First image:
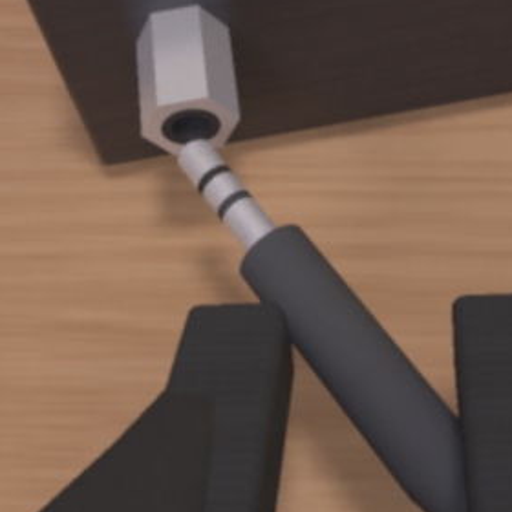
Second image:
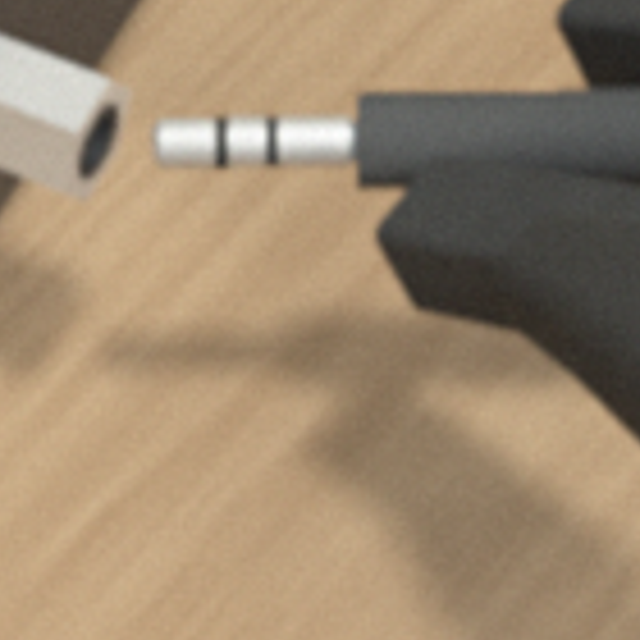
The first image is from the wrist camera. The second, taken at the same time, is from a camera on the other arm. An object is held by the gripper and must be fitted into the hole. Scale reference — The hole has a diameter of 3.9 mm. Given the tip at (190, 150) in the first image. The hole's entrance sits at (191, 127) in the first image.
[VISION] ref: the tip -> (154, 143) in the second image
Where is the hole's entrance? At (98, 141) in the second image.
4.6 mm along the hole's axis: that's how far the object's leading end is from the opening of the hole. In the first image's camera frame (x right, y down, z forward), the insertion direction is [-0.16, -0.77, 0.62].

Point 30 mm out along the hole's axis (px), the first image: (218, 416)
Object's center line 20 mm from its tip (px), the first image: (310, 301)
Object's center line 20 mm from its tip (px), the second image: (443, 140)
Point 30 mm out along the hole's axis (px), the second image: (488, 299)
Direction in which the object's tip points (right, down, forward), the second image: [-1.00, 0.01, 0.01]
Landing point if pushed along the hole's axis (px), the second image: (96, 120)
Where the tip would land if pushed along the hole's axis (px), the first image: (187, 112)
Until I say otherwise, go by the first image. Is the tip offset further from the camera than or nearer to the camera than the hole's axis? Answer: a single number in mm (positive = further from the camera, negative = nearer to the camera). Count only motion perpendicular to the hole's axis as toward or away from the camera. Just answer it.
-2.4
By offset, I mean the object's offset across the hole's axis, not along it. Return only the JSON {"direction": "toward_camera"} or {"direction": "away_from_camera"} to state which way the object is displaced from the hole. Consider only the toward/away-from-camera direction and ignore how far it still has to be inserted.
{"direction": "toward_camera"}
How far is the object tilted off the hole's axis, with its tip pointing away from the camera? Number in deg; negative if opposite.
+4
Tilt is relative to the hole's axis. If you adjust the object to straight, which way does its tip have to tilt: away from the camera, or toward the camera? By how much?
Toward the camera, 4 degrees
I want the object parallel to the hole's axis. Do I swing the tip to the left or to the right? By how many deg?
26 degrees right
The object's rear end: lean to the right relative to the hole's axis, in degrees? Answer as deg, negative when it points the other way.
+26
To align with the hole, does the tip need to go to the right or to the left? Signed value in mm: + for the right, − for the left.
+0.2
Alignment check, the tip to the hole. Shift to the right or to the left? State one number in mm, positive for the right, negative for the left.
+0.2
